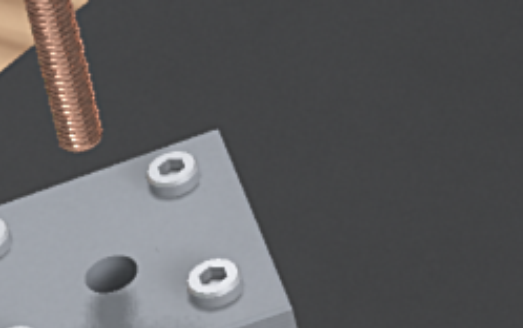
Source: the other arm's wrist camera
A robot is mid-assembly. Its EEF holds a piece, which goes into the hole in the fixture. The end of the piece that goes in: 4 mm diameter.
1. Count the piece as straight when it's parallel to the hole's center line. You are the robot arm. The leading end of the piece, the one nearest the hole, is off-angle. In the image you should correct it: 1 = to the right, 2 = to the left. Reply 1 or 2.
1
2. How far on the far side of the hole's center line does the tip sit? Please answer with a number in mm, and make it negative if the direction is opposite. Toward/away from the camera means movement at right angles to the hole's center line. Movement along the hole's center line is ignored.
3
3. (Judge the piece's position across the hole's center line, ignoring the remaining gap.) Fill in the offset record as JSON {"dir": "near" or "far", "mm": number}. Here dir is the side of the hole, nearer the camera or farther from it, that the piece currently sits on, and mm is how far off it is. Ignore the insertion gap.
{"dir": "far", "mm": 3}
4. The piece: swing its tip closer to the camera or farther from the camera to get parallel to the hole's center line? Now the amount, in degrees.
Closer, 1°
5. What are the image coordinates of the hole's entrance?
[111, 274]
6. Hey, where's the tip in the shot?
[81, 138]
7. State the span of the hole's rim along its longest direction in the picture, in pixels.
55 px
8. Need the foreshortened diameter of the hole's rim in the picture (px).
35 px
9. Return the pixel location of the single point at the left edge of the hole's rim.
[85, 282]
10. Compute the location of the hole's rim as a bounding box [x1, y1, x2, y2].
[84, 255, 137, 293]
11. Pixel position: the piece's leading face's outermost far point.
[76, 125]
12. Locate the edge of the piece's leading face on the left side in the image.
[59, 145]
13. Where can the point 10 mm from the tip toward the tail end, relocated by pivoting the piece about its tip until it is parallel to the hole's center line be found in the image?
[53, 49]
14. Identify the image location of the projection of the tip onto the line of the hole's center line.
[74, 159]
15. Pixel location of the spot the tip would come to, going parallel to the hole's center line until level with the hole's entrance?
[116, 253]
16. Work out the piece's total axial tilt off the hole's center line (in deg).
3°
